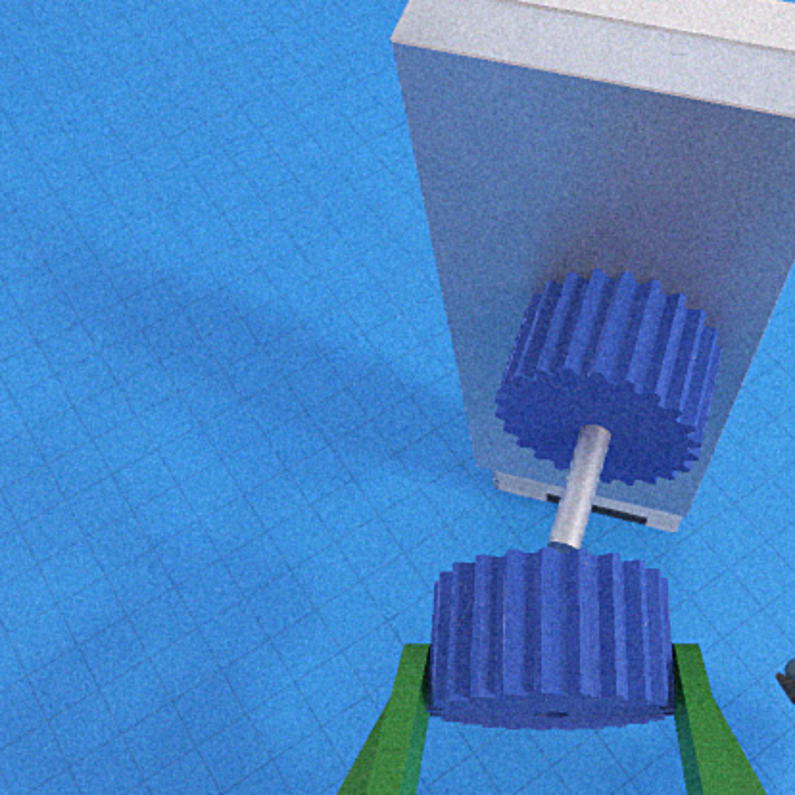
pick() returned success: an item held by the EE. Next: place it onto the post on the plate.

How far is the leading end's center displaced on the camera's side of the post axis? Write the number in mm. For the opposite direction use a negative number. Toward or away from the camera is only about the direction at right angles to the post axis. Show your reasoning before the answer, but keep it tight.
Leading end at (551, 588), post at (563, 548)
Gap along the axis ≈ 7.6 mm
Pushed straight on, it lands at (563, 546)
Its miss has a component of 2.7 px towards the camera
Scale that way ≈ 2.09 px/mm
Offset = 2.7 / 2.09 = 1.3 mm
=> 1.3
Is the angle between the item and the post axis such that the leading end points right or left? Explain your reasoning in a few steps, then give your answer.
Leading end at (551, 588)
20 mm back along its center line: (551, 712)
If it were straight, that would be at (517, 708)
The difference has a component of 33.8 px right
At about 6.52 px/mm, that's 33.8 / 6.52 = 5.2 mm
Its tail end leans asin(5.2 / 20) = 15° that way, so its leading end points left
=> Left
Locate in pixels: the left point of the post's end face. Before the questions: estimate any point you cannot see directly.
(547, 544)
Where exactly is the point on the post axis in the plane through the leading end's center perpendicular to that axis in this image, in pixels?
(551, 590)
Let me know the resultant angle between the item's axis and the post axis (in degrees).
15
